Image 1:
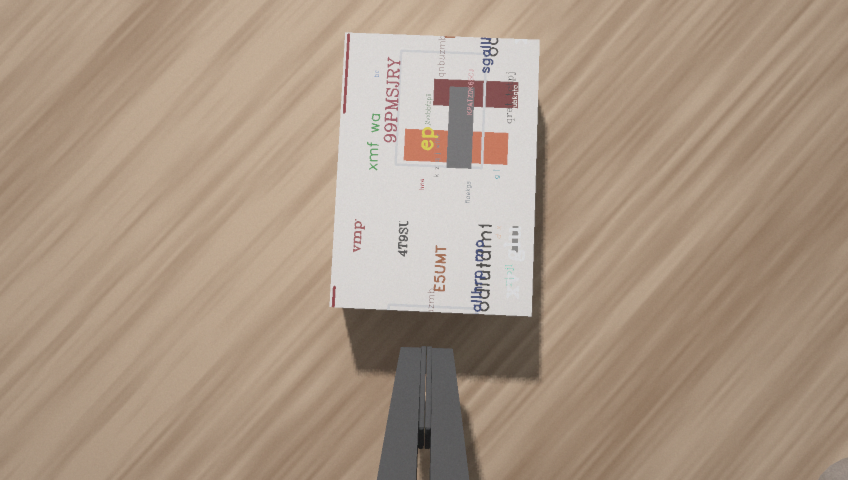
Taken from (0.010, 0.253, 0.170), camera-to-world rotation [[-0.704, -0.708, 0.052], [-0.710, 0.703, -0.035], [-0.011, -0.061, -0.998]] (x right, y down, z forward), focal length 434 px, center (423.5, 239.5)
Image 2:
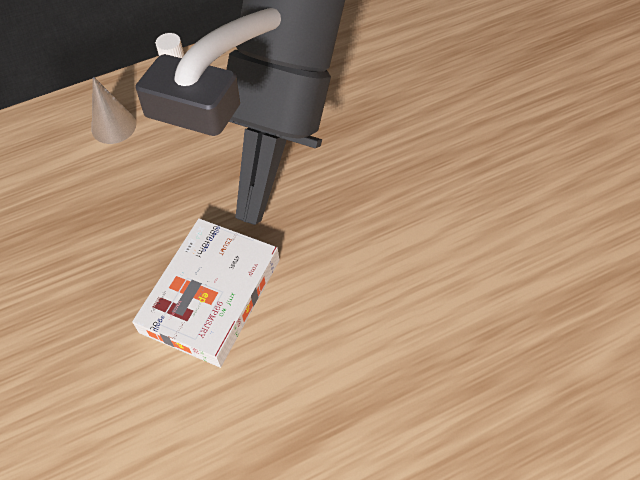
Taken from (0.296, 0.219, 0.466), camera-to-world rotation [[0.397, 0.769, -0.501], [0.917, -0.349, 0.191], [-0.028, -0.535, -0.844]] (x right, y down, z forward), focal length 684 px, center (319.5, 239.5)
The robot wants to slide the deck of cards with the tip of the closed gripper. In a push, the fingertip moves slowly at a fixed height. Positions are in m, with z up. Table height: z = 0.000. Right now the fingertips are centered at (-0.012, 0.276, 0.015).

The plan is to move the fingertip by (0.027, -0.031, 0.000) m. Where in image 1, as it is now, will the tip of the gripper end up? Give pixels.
(435, 241)

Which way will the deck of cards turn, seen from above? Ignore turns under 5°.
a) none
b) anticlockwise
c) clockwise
a
